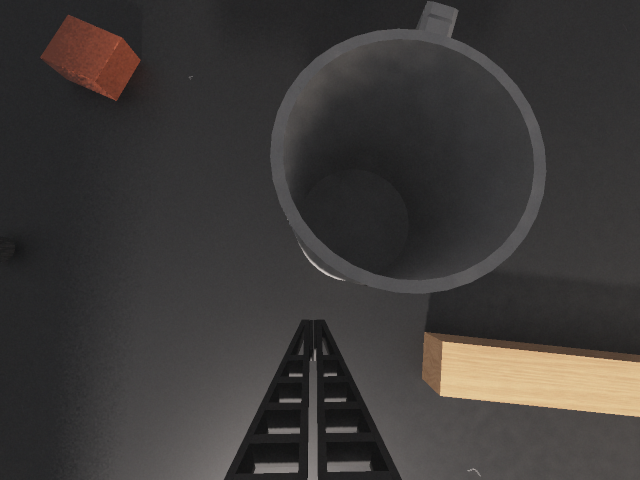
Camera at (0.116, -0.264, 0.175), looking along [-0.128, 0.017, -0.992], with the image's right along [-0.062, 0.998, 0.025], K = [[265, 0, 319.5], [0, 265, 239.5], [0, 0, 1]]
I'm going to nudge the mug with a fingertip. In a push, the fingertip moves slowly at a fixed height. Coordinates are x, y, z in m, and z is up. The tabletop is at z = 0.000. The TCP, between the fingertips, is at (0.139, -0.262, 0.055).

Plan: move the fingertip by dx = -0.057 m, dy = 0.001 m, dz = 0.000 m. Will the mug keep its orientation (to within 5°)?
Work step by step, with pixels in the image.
The push goes from (313, 325) to (322, 199).
In the image, it goes mostly up.
The center of mass is at (370, 194). Projected to the push's height, it's at (375, 187).
The push's line passes left of the center of mass.
Pushing up, left of the center of mass, turns it clockwise.
Answer: No.
